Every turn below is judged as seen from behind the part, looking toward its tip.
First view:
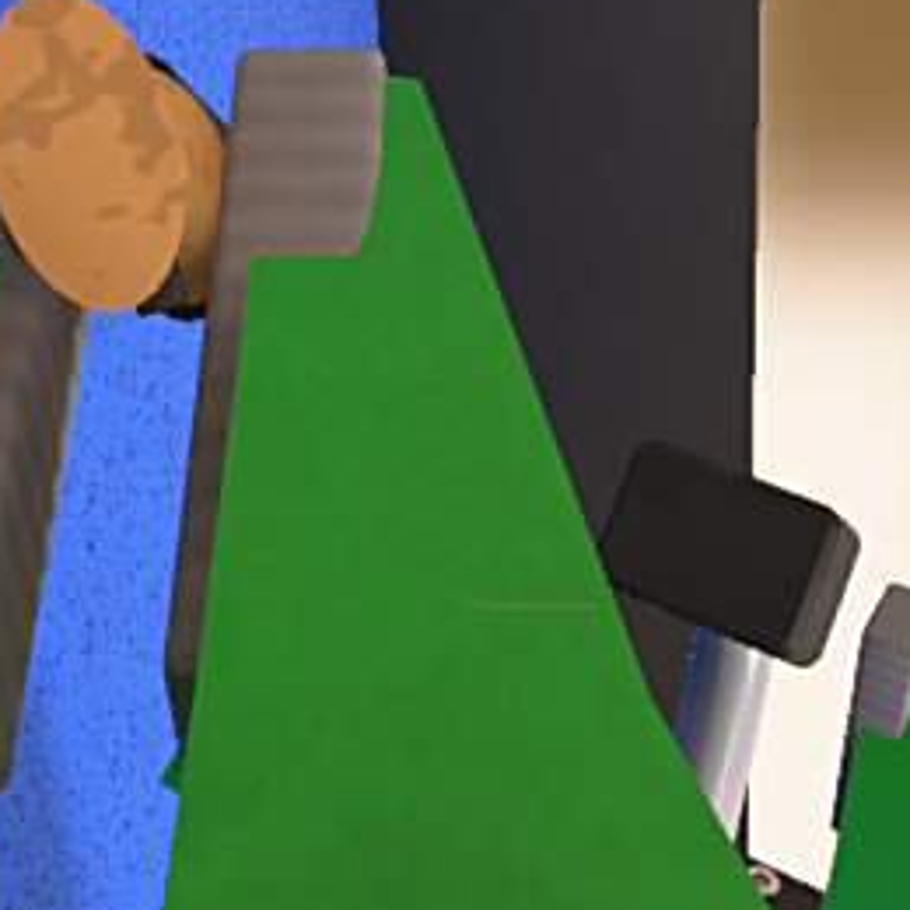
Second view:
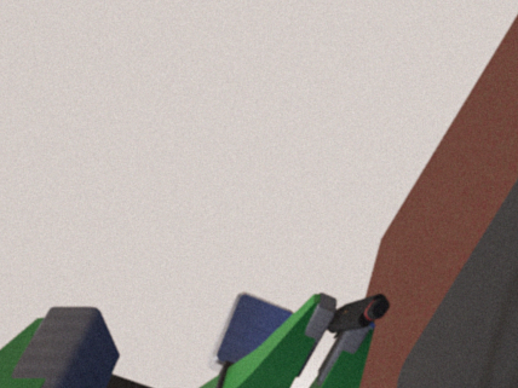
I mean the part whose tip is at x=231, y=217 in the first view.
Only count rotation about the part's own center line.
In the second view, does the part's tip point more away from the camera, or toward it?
Toward
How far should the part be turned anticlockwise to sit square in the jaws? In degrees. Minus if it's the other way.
-17.2
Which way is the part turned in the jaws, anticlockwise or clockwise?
Anticlockwise
